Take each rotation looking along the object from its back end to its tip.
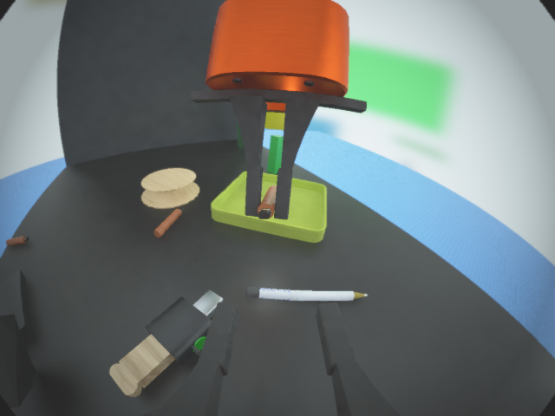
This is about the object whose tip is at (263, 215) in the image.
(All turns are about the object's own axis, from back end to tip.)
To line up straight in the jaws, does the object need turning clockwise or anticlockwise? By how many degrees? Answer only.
9° anticlockwise
